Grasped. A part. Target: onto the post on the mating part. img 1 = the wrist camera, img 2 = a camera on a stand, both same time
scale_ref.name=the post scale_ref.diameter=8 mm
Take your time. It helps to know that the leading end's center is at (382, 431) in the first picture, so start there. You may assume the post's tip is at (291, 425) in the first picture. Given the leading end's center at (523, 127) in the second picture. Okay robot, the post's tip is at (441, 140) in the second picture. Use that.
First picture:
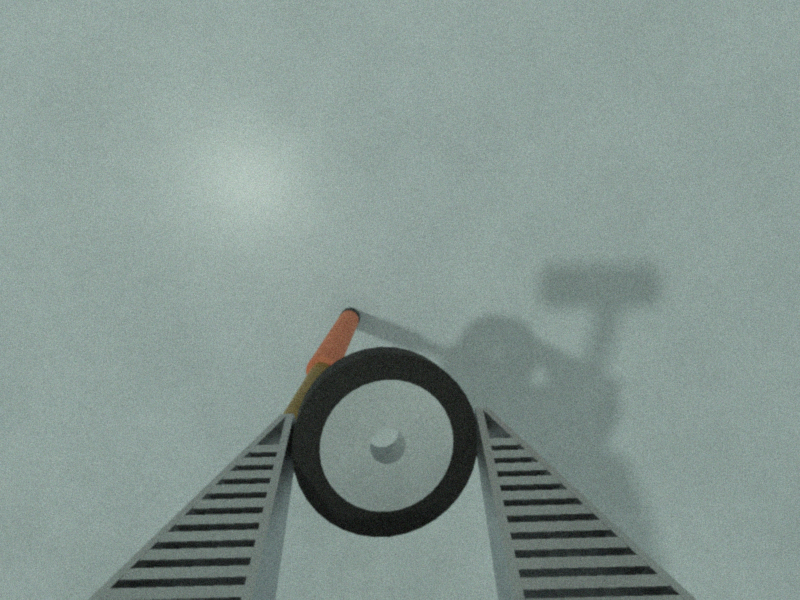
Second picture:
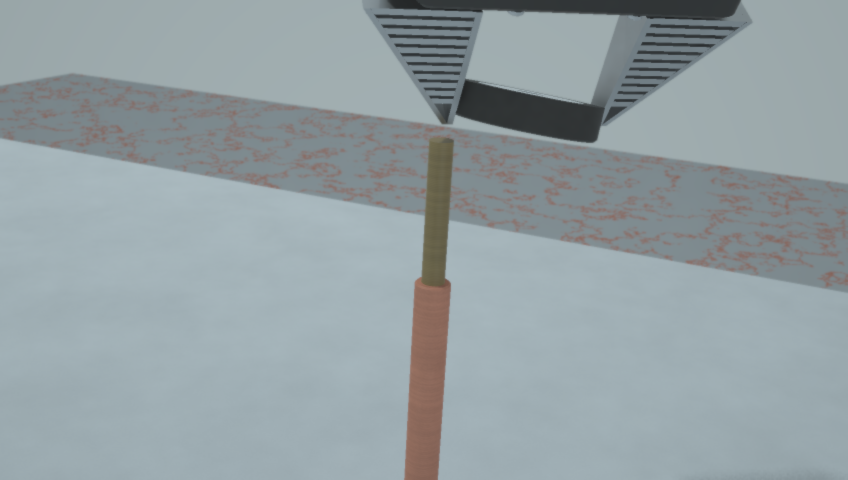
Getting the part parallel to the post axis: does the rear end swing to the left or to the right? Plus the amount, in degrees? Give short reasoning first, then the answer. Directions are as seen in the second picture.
Leading end at (523, 127)
10 mm back along its center line: (529, 96)
If it were straight, that would be at (525, 96)
The difference has a component of 4.2 px to the right
At about 3.15 px/mm, that's 4.2 / 3.15 = 1.3 mm
Its rear end leans asin(1.3 / 10) = 7° that way, so its leading end points to the left
So: 7° left
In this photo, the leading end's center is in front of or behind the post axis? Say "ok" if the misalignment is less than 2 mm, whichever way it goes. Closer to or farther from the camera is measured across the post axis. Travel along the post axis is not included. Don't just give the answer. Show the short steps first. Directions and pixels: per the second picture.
The second picture: leading end at (523, 127), post at (441, 140)
The first picture: leading end at (382, 431), post at (291, 425)
Let g be the gap along the axis, d the offset away from the second picture's camera, and s the offset to the right in the second picture
s ≈ 25.6 mm
In the second picture it looks 5.7 mm out along the axis: 0.97 g + 0.23 d - 0.01 s = 5.7
In the first picture it looks -9.4 mm out along the axis: 0.47 g - 0.85 d - 0.23 s = -9.4
Solving: g = 4.6 mm, d = 6.7 mm
So: behind
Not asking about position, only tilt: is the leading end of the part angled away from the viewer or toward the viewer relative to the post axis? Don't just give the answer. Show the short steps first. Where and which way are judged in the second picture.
If it were straight, the part would be seen about 78° from end-on
It's seen about 86° from end-on
Its rear end leans 86 - 78 = 8° away from the viewer, so its leading end points toward the viewer
So: toward
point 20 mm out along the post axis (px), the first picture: (272, 461)
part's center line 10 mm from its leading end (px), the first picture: (387, 444)
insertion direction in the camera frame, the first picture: [0.01, -0.17, 0.99]
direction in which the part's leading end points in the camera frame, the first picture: [-0.16, -0.06, 0.99]
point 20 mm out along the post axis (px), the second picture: (445, 77)
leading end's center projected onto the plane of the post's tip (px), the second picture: (521, 141)
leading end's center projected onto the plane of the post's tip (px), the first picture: (383, 423)
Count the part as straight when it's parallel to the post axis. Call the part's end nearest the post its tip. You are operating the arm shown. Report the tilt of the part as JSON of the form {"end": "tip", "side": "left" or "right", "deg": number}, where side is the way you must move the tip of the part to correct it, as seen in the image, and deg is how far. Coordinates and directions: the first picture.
{"end": "tip", "side": "right", "deg": 7}
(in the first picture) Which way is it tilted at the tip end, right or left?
left
